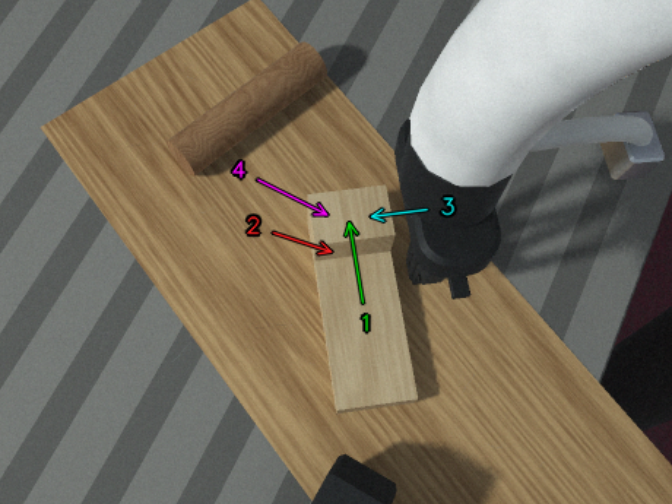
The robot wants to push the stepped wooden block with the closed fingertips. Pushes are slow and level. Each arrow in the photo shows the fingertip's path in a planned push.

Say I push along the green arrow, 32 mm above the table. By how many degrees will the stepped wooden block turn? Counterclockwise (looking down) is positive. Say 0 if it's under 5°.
0

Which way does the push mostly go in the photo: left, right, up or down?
up
